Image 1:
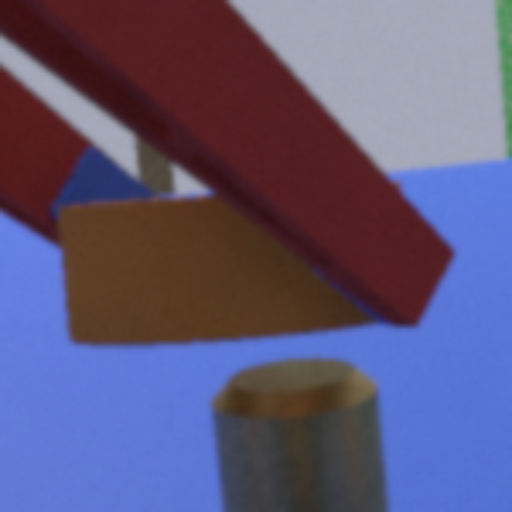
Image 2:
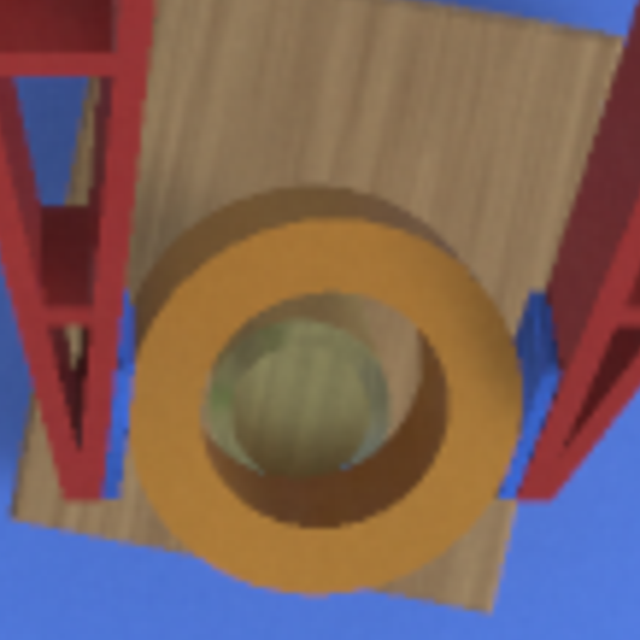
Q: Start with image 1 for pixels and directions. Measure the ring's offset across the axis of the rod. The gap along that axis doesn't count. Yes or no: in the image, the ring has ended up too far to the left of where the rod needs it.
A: Yes
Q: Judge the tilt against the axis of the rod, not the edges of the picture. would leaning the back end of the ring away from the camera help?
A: no
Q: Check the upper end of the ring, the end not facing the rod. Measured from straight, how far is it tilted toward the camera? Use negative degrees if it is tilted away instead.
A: -9°
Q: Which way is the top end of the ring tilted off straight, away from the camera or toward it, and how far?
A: Away from the camera, 9 degrees
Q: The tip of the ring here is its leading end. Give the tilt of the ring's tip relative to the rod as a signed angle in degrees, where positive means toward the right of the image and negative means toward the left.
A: -2°
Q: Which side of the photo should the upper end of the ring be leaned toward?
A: The left.
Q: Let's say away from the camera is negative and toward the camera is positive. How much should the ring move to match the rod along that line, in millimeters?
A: -3 mm
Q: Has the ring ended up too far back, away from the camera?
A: No
